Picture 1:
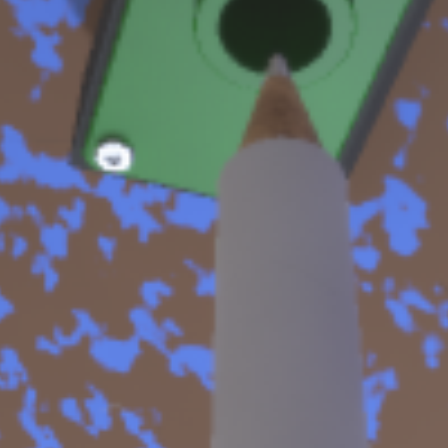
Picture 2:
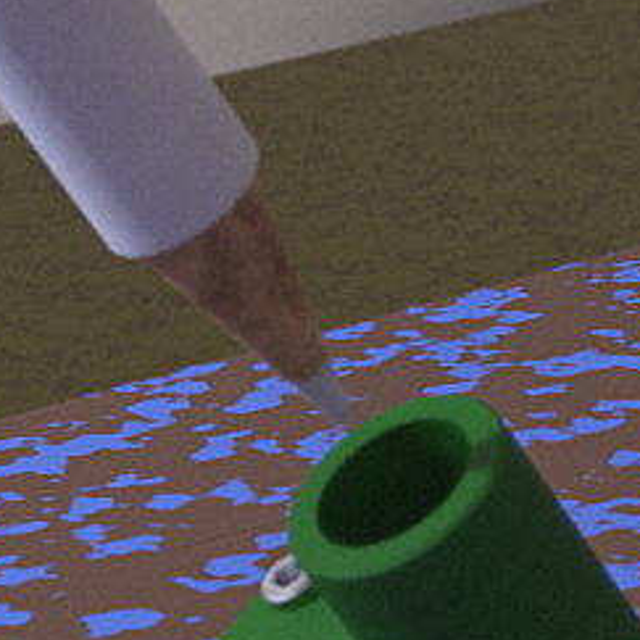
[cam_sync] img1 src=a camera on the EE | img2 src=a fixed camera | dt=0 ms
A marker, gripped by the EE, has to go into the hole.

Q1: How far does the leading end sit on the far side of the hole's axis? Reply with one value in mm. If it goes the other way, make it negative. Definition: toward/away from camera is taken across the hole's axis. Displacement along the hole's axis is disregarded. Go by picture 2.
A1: -0.2
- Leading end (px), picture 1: [277, 60]
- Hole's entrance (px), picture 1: [274, 28]
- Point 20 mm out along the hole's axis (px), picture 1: [277, 115]
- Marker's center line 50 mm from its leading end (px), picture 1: [286, 341]
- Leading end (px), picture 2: [345, 419]
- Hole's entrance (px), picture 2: [392, 481]
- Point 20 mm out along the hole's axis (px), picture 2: [271, 316]
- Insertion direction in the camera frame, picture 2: [0.54, 0.70, 0.46]
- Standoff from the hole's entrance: 7.8 mm
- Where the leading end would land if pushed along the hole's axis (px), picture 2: [392, 483]
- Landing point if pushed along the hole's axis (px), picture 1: [276, 27]
